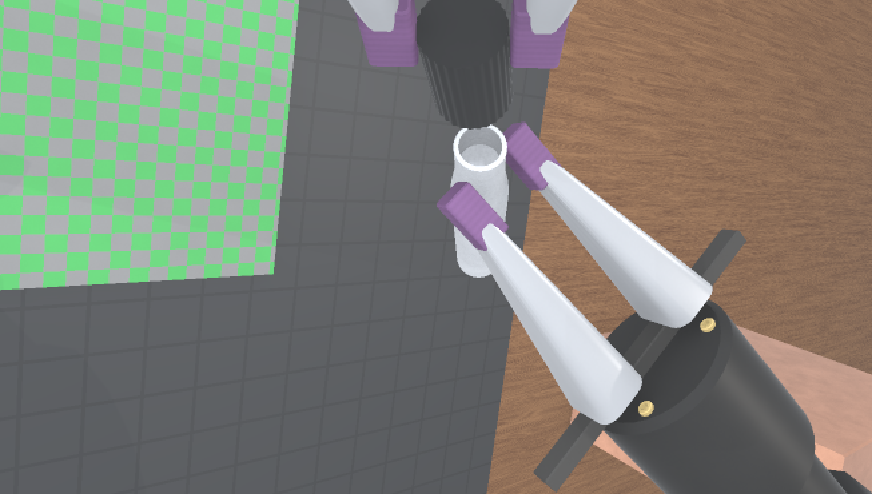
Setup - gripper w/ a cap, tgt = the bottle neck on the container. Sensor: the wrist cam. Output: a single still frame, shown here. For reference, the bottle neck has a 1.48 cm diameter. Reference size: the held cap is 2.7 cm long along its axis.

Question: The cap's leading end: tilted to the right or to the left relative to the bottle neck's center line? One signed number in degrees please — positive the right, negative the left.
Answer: +5
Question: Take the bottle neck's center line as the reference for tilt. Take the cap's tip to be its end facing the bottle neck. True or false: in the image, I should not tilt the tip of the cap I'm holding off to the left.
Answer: False
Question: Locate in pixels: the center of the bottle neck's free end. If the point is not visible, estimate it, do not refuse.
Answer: [480, 145]
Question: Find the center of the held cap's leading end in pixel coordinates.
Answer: [473, 93]
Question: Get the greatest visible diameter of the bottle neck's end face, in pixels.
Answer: 54 px
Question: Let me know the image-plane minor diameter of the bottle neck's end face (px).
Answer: 49 px
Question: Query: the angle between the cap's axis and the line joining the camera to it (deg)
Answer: 29°
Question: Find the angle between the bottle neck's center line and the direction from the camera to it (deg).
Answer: 24°
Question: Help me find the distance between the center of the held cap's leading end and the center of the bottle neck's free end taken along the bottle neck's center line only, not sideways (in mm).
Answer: 28.5 mm
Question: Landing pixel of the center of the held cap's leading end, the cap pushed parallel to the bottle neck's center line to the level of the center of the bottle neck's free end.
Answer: [473, 144]
